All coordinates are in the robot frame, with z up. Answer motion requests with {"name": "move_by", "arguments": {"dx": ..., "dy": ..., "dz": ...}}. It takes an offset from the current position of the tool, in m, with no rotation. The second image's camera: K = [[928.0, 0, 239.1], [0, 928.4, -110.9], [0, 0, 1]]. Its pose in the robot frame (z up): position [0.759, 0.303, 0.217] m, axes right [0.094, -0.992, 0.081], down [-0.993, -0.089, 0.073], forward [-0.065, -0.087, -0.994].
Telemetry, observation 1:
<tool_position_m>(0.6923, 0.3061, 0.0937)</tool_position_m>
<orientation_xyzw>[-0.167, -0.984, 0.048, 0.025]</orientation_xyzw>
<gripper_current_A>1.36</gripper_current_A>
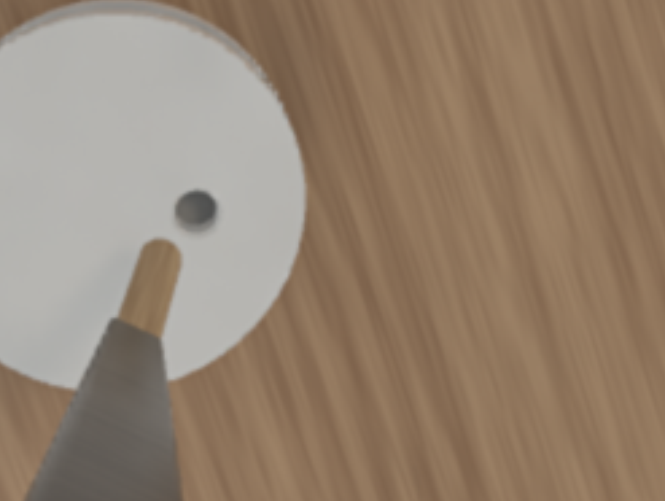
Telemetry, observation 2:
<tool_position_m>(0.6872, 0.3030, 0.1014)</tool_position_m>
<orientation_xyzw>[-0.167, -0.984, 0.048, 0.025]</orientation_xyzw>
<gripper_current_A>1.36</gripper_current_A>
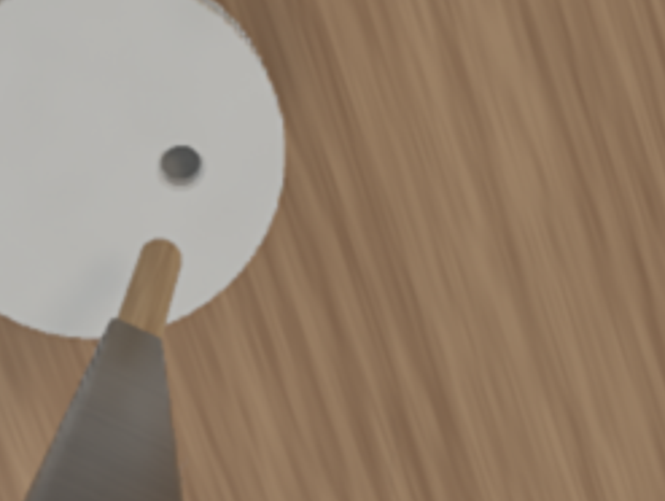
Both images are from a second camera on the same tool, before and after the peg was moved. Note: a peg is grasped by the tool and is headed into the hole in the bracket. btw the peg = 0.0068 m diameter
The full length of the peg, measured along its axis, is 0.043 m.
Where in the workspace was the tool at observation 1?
(0.6923, 0.3061, 0.0937)
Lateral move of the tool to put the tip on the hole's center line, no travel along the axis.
{"name": "move_by", "arguments": {"dx": 0.0067, "dy": -0.0029, "dz": 0.0000}}
